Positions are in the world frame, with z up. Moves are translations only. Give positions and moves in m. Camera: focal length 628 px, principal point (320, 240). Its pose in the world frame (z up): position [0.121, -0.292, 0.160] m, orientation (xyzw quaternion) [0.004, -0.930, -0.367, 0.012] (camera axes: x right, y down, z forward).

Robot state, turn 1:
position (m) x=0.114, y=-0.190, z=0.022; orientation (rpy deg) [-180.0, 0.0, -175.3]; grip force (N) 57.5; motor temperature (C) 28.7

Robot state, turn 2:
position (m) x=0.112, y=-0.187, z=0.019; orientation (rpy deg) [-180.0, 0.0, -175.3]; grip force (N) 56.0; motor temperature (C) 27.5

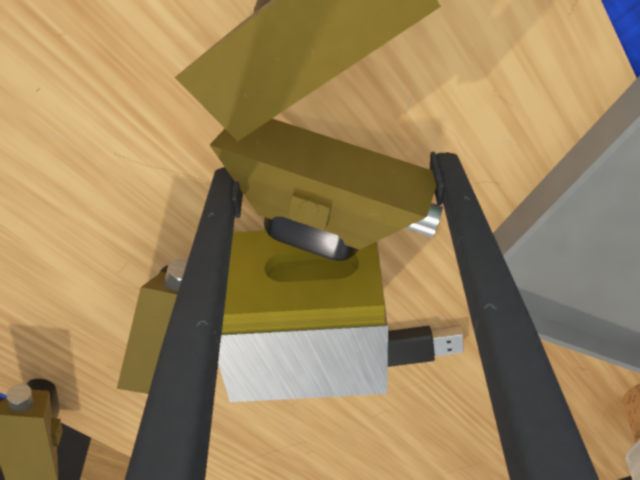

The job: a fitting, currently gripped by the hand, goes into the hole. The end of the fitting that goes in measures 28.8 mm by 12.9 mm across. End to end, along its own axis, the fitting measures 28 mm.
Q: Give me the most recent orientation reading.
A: [-180.0, 0.0, -175.3]

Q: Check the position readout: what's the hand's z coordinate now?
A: 0.019 m

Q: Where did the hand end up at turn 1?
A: x=0.114, y=-0.190, z=0.022

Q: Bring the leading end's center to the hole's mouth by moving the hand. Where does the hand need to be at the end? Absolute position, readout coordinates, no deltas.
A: x=0.112, y=-0.174, z=0.017
